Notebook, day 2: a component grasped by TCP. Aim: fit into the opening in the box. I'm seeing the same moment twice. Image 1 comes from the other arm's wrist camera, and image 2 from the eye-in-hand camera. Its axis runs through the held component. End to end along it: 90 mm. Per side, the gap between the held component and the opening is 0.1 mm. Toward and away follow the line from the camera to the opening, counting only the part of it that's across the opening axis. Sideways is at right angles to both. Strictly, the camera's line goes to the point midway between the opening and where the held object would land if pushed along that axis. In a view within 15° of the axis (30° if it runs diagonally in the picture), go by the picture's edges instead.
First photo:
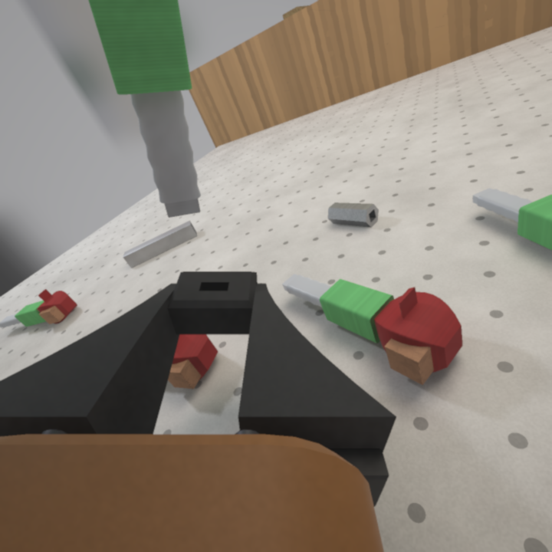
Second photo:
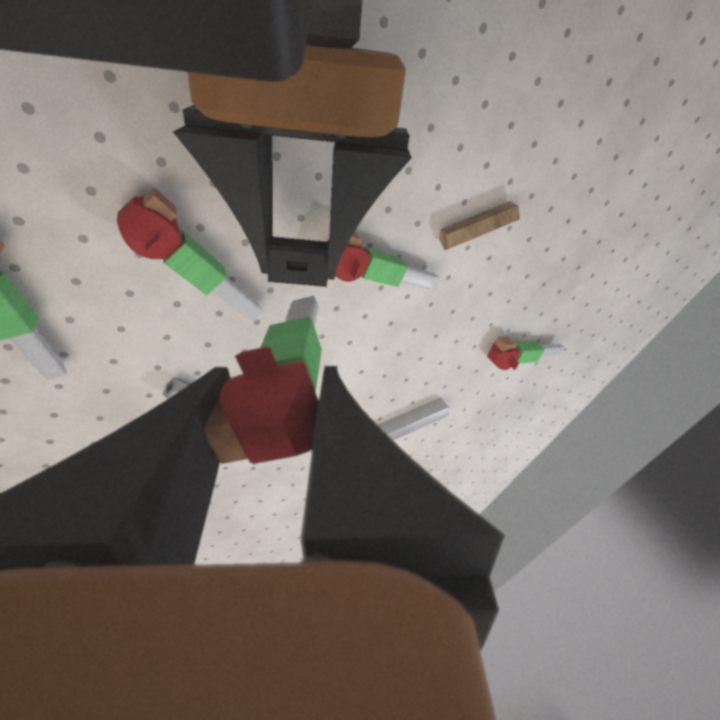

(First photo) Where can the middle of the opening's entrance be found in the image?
(214, 286)

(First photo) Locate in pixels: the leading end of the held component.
(183, 211)

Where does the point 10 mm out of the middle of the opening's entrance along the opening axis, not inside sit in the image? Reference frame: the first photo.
(210, 264)

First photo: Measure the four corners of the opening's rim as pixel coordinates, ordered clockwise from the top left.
(201, 282), (229, 282), (227, 291), (198, 291)

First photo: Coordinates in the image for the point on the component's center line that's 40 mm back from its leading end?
(147, 56)

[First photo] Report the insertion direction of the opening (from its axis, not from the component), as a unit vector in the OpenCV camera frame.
[0.00, 0.76, 0.65]

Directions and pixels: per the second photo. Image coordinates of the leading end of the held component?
(305, 302)

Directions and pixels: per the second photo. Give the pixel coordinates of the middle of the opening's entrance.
(296, 266)

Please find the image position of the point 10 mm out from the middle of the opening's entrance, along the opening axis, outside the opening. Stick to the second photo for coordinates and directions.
(294, 273)

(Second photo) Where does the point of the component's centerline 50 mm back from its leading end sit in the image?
(289, 361)

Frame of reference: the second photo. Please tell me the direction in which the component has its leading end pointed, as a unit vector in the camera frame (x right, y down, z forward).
[-0.01, -0.51, 0.86]

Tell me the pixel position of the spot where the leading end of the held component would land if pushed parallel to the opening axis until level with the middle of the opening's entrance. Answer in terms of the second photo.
(311, 280)

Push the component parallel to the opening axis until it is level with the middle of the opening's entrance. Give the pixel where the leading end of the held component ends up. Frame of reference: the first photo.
(197, 274)

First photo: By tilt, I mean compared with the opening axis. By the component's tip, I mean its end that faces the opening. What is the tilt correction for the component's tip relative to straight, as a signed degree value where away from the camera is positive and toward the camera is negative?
-2°

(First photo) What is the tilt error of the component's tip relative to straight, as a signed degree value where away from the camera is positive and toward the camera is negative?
+2°

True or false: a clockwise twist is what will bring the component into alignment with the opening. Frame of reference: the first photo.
True

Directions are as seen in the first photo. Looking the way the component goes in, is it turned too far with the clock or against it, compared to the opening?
Against it

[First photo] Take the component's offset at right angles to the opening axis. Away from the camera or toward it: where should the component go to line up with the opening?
Toward it

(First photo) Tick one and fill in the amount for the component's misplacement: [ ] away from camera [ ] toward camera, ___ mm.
Away from camera, 8.2 mm

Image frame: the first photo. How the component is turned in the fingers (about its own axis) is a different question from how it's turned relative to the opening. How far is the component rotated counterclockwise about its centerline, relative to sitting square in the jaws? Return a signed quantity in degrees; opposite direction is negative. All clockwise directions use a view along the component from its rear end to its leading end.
13

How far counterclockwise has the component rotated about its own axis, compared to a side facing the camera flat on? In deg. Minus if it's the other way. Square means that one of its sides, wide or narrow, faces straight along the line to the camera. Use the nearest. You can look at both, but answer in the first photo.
0

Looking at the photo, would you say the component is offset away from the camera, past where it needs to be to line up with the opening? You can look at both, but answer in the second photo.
Yes

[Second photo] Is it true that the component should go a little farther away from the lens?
No
